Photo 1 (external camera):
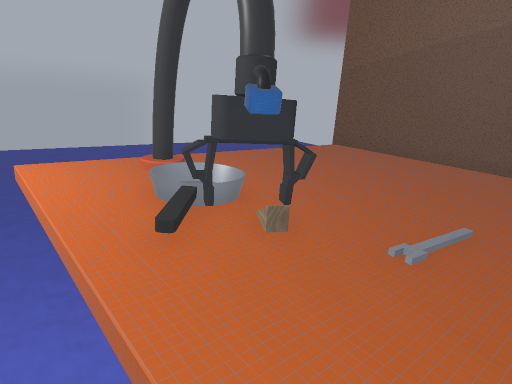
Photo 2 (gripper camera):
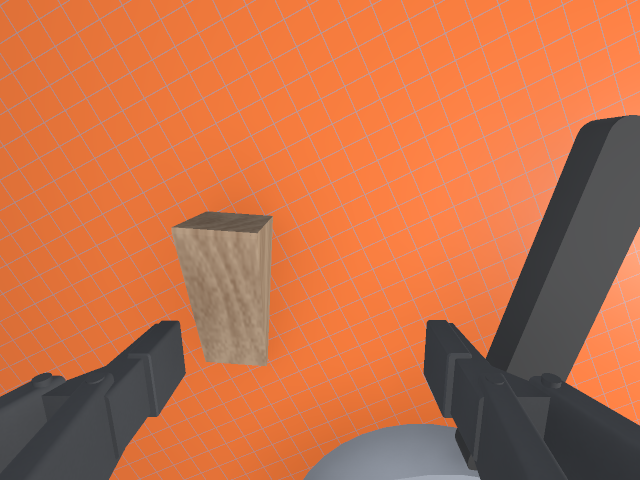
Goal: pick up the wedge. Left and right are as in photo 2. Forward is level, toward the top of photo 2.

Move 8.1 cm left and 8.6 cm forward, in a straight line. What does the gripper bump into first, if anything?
Nothing
